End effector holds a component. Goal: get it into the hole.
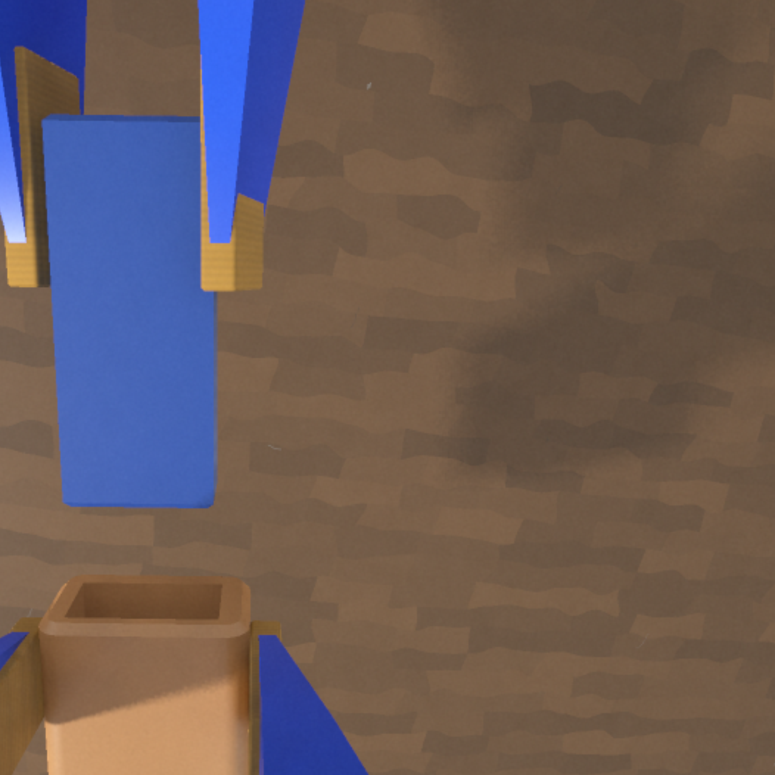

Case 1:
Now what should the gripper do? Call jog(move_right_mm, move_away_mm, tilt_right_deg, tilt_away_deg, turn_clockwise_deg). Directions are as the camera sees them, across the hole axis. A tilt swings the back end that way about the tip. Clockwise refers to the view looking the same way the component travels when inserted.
jog(0.2, -0.4, 0, 0, 0)
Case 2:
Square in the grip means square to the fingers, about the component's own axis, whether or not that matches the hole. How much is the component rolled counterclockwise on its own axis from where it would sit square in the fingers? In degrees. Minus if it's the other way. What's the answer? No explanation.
+14
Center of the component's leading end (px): [143, 497]
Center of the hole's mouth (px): [147, 600]
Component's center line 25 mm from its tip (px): [140, 377]
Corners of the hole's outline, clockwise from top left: [83, 582], [222, 584], [218, 619], [63, 617]
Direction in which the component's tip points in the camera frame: [-0.01, 0.97, 0.24]
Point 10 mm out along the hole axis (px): [146, 556]
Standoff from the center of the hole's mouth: 22.9 mm
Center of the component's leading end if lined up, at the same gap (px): [144, 498]
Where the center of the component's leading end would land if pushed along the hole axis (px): [146, 599]
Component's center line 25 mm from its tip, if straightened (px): [140, 377]
